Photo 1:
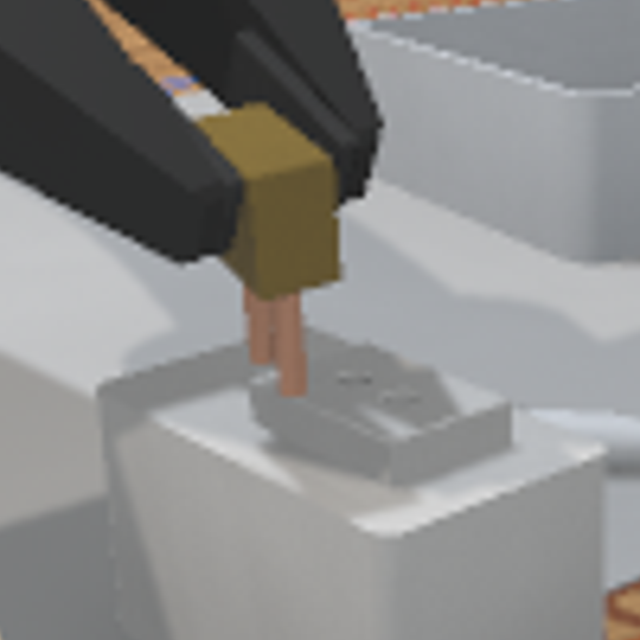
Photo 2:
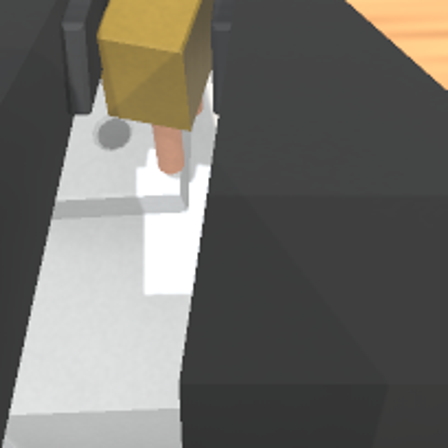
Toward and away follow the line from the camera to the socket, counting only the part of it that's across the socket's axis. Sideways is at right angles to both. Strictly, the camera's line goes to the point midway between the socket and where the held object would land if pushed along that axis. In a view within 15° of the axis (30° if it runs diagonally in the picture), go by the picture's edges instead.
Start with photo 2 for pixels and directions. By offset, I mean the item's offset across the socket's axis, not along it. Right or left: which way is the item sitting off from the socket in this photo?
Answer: right

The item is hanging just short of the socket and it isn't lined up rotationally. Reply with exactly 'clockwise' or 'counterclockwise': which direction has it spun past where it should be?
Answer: clockwise

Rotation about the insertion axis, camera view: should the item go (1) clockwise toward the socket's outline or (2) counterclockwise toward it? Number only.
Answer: 2

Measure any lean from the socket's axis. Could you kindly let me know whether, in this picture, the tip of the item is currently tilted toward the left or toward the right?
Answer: The tip is tilted toward the left.

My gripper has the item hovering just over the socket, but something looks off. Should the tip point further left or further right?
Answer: Further right.

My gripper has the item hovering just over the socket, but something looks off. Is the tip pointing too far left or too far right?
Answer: Too far left.

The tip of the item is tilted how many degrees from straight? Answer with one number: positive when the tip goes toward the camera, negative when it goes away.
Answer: +4°

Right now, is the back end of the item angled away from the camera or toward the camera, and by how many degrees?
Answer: Away from the camera, 4 degrees

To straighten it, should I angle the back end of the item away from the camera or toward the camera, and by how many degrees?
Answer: Toward the camera, 4 degrees

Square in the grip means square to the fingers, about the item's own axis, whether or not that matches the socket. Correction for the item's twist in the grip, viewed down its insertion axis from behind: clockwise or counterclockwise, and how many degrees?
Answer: Counterclockwise 13°

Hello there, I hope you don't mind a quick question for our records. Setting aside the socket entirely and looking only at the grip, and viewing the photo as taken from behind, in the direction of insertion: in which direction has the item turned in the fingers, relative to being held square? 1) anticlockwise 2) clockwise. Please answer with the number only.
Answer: 2

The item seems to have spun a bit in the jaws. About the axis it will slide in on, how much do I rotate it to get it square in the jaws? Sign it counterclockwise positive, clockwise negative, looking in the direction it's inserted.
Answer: 13°

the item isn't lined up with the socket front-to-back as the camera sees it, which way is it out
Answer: forward, toward the camera
